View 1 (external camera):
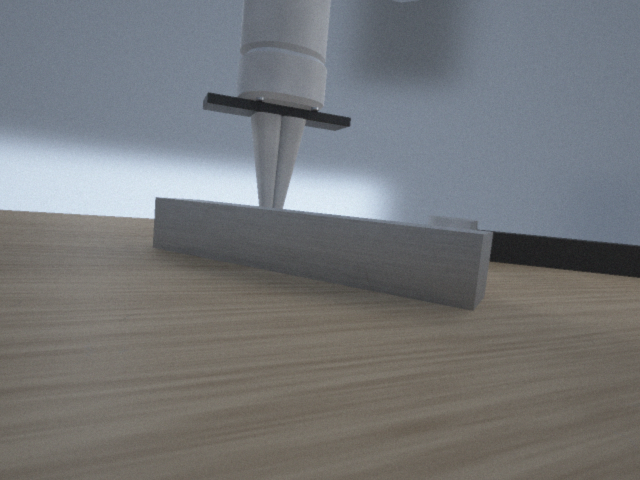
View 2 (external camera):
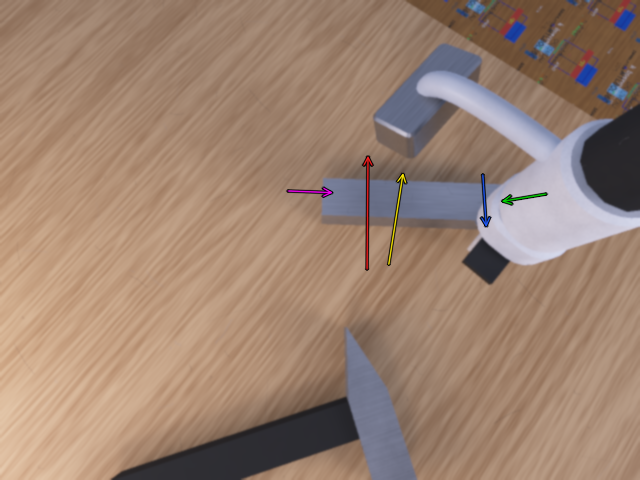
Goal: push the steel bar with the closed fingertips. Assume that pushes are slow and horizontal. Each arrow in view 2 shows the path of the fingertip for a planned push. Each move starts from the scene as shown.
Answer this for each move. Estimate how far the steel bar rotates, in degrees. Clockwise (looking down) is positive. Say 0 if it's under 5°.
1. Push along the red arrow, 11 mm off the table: 39
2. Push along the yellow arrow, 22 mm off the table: 29
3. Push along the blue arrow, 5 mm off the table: 21
